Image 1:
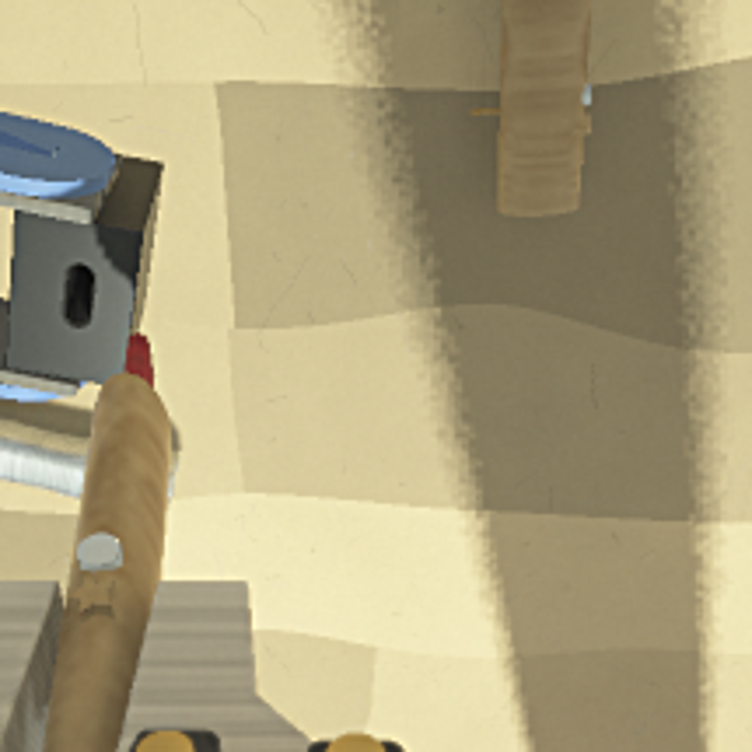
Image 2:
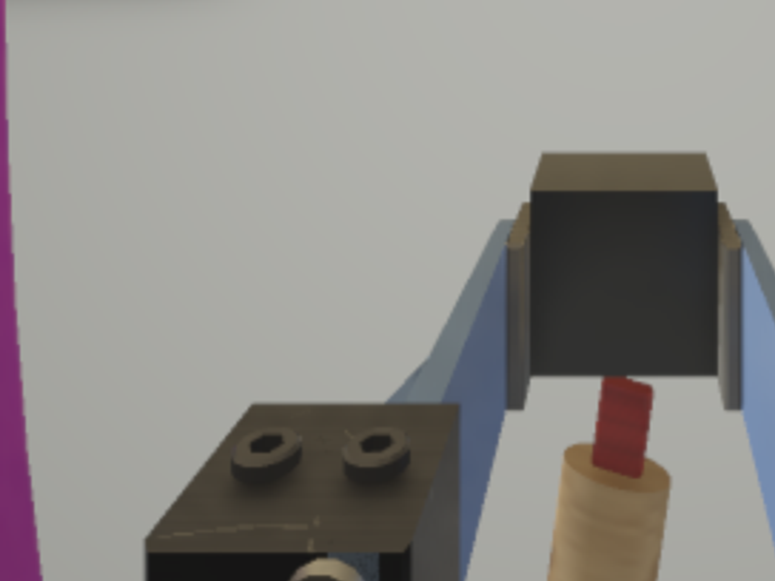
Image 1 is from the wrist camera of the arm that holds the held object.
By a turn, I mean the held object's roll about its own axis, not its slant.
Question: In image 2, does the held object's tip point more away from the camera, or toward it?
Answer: toward
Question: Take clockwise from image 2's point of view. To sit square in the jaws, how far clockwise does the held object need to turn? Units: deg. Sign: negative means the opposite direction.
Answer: 0
